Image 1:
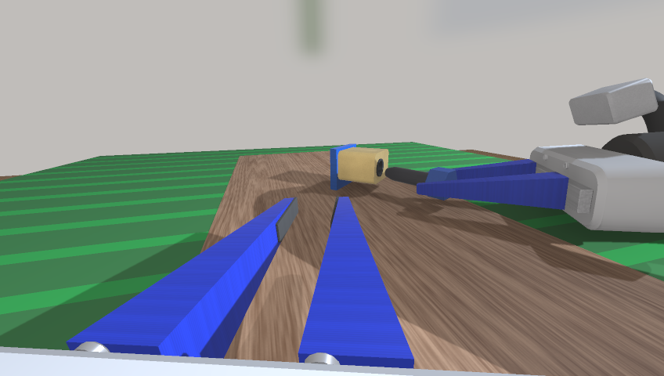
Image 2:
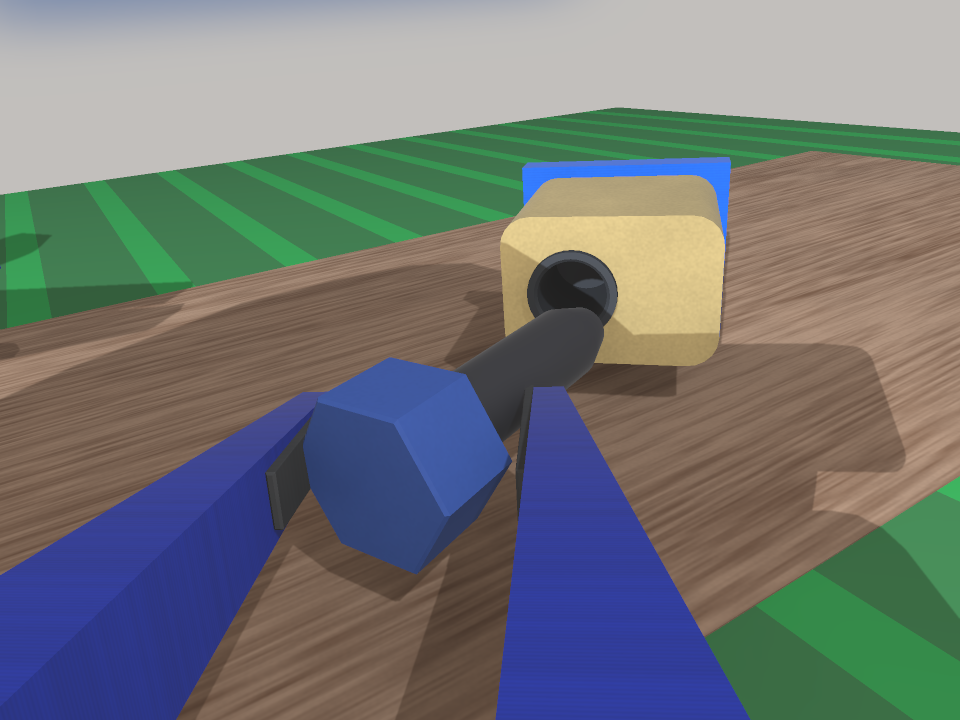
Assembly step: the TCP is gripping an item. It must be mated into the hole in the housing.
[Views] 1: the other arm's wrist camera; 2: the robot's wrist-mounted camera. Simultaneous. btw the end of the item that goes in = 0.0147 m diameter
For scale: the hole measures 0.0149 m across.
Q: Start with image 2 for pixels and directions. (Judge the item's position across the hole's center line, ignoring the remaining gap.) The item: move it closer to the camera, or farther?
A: Closer
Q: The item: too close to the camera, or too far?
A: Too far
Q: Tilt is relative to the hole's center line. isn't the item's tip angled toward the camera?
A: yes
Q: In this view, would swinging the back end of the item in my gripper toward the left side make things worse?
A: Yes
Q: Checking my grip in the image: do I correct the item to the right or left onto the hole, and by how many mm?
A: Left, 5 mm
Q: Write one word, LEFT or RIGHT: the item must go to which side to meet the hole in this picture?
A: LEFT
